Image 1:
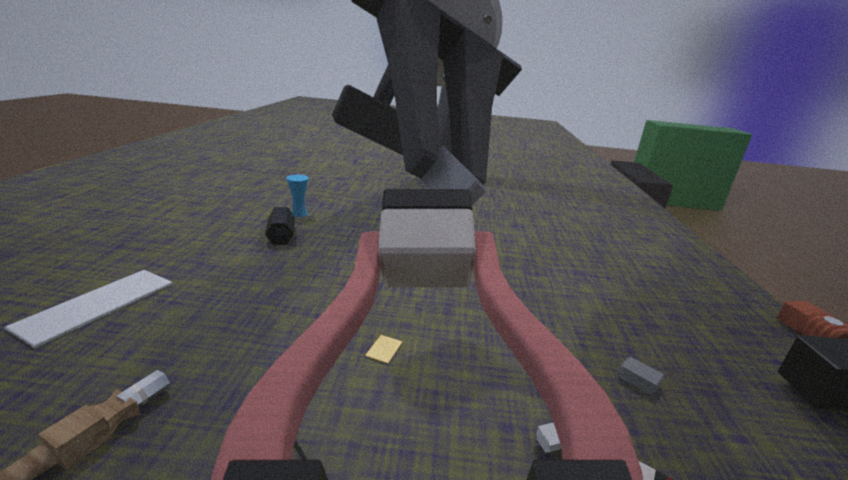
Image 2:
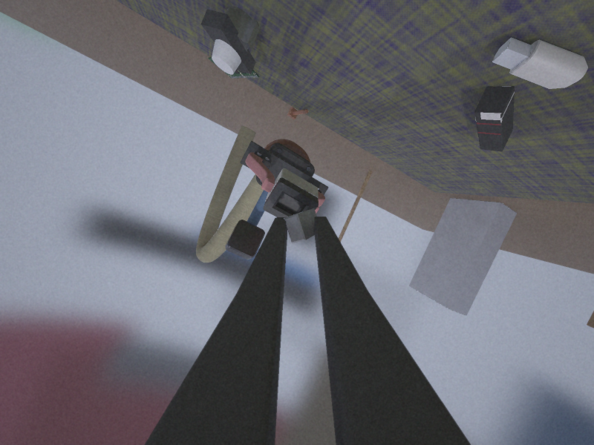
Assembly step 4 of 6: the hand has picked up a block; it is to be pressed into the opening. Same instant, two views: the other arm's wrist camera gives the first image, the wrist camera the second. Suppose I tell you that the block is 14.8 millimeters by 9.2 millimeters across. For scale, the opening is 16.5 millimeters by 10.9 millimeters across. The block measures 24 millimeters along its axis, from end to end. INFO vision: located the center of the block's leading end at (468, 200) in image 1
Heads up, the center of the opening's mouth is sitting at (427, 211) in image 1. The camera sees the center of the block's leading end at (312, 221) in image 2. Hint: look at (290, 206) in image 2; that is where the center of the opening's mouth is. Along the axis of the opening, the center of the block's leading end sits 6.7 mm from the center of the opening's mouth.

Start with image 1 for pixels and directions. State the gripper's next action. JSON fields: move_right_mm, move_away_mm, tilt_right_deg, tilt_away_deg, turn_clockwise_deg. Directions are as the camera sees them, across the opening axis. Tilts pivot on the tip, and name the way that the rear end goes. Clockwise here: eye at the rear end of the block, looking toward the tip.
{"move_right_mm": -14.7, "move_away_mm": -3.0, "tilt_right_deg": 32, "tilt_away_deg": -2, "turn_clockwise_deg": -33}
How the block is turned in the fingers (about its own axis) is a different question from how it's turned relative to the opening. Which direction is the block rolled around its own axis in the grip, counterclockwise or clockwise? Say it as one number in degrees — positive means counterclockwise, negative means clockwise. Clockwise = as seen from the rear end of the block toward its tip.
18
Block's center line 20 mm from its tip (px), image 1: (438, 169)
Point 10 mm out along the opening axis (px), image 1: (427, 189)
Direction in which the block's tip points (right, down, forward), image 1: [0.52, 0.65, -0.55]
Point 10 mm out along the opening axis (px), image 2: (289, 215)
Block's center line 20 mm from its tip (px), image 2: (297, 227)
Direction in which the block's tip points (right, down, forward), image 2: [0.46, -0.20, 0.87]
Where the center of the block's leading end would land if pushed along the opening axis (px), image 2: (312, 215)
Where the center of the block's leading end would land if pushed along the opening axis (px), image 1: (469, 215)
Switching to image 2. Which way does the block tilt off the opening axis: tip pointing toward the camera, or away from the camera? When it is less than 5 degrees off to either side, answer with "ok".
Away
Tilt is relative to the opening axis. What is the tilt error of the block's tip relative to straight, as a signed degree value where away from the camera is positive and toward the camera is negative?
+19°
